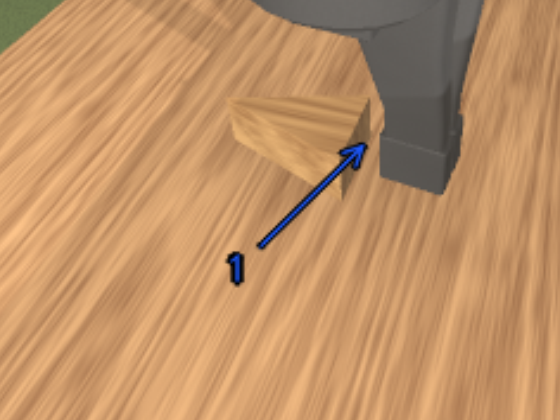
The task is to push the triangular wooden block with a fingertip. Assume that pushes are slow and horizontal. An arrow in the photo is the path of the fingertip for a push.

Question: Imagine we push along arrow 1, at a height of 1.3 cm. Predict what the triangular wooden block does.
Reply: It slides, and turns counterclockwise by about 50° (seen from above).
